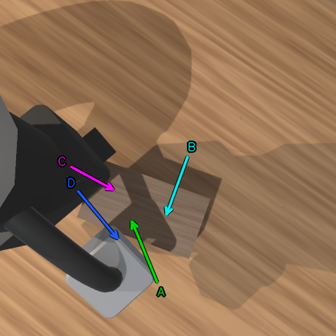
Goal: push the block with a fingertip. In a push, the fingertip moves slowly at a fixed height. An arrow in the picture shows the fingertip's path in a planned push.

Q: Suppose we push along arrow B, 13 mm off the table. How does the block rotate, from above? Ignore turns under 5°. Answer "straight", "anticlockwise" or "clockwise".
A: clockwise
